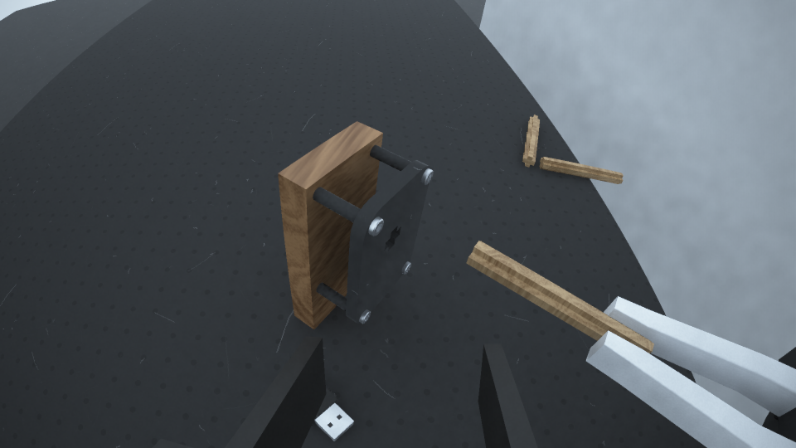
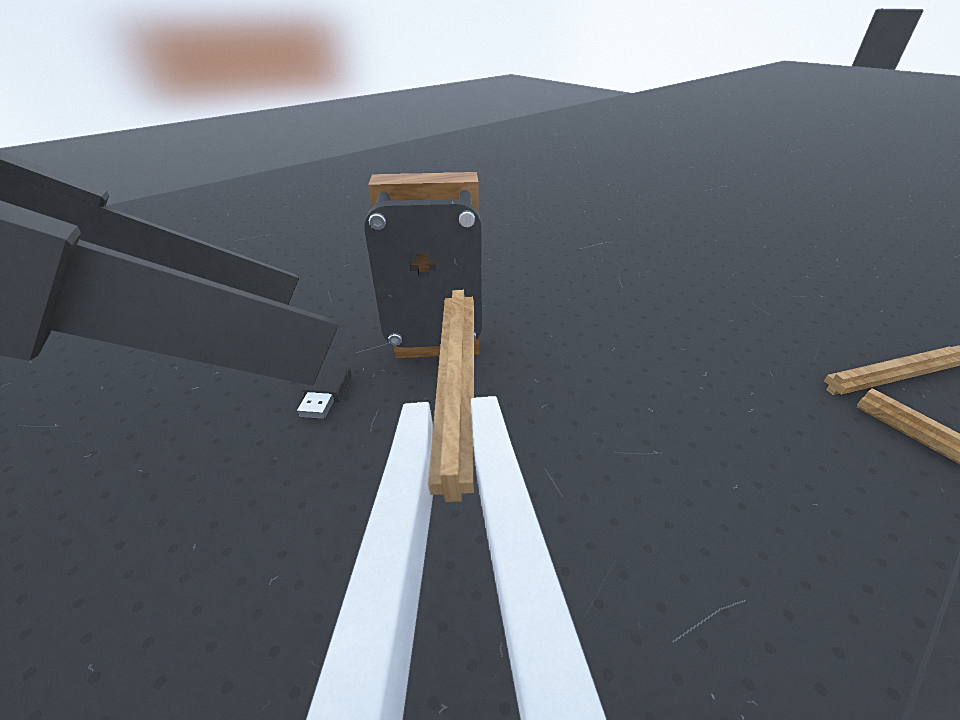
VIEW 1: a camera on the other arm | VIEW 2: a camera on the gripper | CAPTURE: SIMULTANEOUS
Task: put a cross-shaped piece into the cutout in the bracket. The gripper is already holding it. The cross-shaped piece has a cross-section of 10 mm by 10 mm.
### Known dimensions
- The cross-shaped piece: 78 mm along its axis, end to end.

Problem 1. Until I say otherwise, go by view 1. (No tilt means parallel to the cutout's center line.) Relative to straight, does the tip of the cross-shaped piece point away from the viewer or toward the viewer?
away
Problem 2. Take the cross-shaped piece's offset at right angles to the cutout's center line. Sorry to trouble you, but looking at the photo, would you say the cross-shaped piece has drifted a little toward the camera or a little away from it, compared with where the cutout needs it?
away
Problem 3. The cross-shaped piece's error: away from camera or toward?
Away from the camera.
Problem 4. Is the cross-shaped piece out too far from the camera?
Yes
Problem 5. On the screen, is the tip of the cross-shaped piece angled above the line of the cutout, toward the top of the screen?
Yes
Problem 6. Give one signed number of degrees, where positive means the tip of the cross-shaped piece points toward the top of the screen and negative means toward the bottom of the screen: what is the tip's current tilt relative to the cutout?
2
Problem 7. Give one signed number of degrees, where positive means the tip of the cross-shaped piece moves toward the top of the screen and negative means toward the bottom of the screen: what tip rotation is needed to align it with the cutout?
-2
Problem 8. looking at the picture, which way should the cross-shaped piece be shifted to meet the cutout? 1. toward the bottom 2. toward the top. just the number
1
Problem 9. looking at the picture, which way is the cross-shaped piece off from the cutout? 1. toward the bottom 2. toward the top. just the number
2
